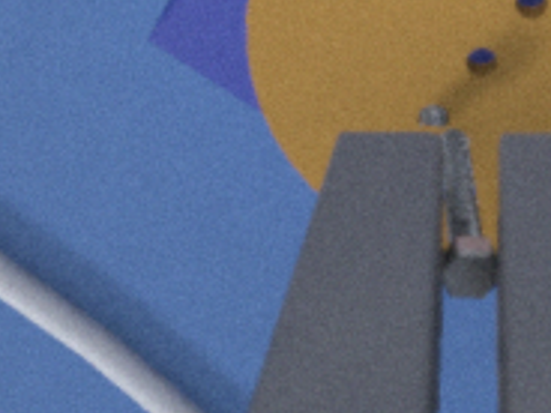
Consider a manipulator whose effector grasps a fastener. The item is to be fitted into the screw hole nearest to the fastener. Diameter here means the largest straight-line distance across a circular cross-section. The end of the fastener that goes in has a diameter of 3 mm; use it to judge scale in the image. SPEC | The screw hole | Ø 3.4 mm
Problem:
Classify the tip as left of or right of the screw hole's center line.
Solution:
Left
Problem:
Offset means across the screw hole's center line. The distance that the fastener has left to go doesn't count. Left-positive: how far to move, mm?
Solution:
-2.8 mm
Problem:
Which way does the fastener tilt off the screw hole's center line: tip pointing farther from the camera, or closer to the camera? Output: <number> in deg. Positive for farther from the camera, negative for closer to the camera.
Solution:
-0.6
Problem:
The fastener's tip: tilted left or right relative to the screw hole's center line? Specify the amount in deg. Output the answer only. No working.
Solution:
Left, 4.9°
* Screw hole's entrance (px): [481, 62]
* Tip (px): [452, 141]
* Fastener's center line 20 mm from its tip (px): [469, 264]
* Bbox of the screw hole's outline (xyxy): [465, 47, 497, 76]
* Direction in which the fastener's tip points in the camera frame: [-0.11, -0.41, 0.91]
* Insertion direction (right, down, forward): [-0.03, -0.40, 0.92]
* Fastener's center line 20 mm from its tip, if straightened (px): [448, 262]
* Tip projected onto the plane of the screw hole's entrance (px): [455, 60]
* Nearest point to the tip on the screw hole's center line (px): [482, 143]
